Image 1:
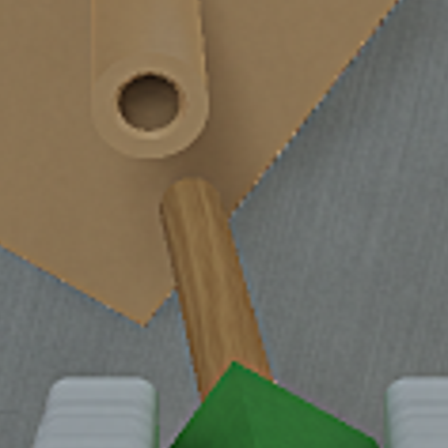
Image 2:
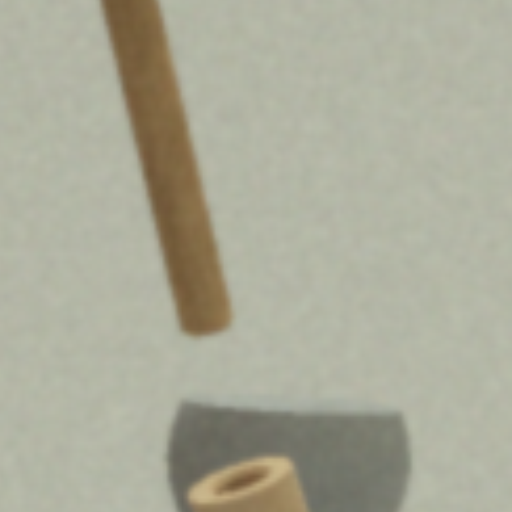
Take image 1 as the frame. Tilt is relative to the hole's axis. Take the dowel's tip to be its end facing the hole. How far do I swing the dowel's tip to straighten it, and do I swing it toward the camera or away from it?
4°, toward the camera
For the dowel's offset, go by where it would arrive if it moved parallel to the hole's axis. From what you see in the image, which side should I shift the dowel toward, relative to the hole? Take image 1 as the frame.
The left
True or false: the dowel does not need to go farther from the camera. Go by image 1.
True
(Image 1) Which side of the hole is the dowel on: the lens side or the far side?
the far side
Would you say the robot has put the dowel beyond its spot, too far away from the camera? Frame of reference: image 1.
Yes
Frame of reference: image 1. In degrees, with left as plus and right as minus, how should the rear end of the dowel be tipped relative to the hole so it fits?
+4°
